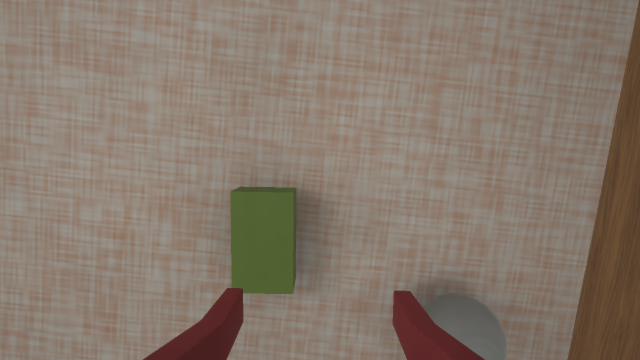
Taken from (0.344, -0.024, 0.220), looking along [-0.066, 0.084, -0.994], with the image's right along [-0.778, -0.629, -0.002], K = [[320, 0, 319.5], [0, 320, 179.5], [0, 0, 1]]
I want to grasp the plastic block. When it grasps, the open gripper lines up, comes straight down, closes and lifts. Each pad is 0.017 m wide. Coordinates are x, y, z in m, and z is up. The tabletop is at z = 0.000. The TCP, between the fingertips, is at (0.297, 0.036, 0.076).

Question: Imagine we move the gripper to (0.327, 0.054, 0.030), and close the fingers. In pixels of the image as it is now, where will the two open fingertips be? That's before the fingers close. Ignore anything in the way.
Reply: (205, 260) and (320, 262)

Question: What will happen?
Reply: The fingers miss it, and close on air.

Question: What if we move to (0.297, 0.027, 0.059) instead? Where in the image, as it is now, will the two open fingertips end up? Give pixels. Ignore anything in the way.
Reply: (261, 276) and (397, 278)

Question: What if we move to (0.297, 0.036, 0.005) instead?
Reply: (267, 254) and (370, 256)

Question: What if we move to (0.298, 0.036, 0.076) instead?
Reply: (241, 304) and (391, 306)

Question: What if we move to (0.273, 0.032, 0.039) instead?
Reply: (293, 294) and (413, 296)
